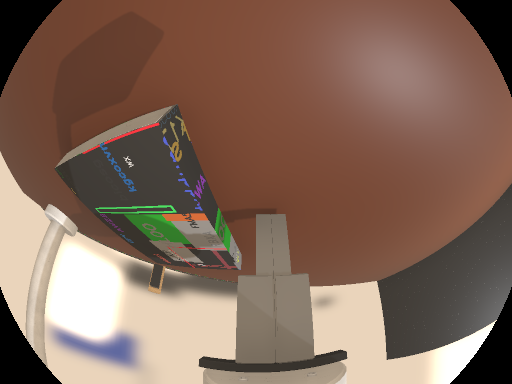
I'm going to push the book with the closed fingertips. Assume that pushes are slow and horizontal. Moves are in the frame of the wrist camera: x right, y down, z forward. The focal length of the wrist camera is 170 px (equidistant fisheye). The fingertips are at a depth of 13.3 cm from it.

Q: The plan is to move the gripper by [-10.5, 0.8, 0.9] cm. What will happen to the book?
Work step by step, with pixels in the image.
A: The push goes from [270, 216] to [157, 220].
In the image, it goes mostly left.
The center of mass is at [157, 225]. Projected to the push's height, it's at [158, 221].
The push's line passes through the center of mass.
Pushing left, through the center of mass, slides it with almost no turn.
Answer: It slides along with almost no turn.
